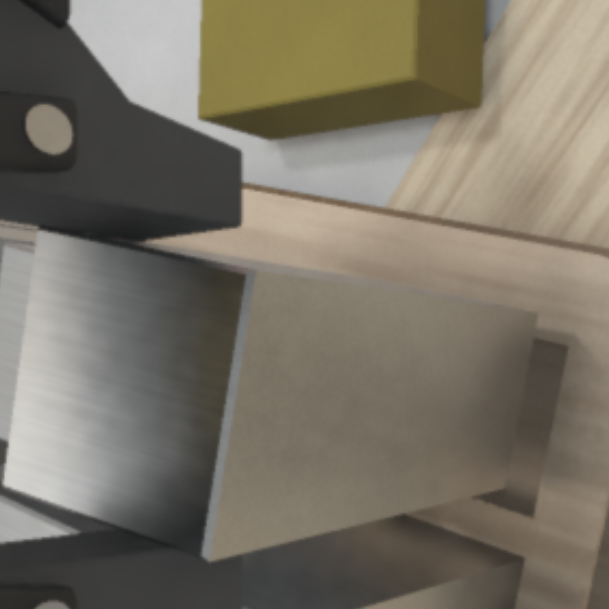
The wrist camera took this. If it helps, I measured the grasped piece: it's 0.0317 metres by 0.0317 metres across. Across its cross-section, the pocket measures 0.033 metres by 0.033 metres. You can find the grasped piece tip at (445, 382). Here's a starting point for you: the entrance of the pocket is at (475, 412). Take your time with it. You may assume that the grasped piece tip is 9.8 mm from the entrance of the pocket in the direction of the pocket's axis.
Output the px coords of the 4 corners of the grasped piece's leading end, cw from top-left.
(389, 285), (536, 315), (503, 483), (361, 444)
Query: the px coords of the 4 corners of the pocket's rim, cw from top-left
(422, 311), (567, 345), (531, 519), (391, 472)
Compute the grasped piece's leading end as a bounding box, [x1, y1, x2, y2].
[361, 285, 536, 483]
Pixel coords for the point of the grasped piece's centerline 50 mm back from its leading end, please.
(268, 384)
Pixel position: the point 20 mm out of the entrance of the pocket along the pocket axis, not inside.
(412, 414)
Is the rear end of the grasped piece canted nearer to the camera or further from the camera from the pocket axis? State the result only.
nearer
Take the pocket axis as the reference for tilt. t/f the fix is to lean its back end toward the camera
false
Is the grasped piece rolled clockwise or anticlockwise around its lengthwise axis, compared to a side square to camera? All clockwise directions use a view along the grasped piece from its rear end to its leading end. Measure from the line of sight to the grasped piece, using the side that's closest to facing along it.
clockwise
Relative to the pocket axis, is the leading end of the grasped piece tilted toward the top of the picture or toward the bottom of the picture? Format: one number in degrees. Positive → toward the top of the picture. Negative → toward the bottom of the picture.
+1
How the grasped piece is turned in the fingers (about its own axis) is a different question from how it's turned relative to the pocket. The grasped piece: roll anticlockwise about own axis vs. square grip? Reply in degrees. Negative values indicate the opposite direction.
-13
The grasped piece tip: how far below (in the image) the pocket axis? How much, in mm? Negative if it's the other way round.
-6
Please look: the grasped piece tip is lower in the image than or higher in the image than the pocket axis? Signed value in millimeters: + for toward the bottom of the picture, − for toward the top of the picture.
-6
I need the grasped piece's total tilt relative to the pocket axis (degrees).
6°
